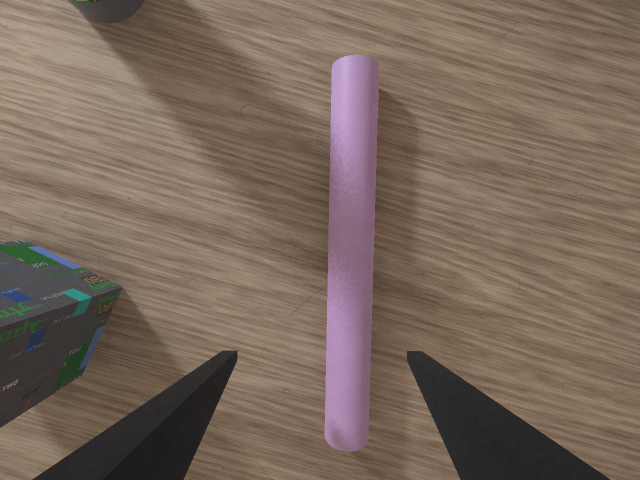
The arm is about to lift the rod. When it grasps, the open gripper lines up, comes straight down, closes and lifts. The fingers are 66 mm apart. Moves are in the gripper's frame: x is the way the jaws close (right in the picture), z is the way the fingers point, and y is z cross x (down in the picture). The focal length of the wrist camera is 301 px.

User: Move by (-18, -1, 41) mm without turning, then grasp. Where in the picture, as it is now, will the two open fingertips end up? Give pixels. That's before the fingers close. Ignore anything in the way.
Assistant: (225, 319) and (351, 319)

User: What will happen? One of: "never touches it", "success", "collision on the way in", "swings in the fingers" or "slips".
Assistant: collision on the way in

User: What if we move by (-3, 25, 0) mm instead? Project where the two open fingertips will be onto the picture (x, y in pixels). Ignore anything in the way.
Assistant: (232, 415) and (399, 416)

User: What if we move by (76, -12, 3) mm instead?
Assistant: (431, 323) and (600, 323)
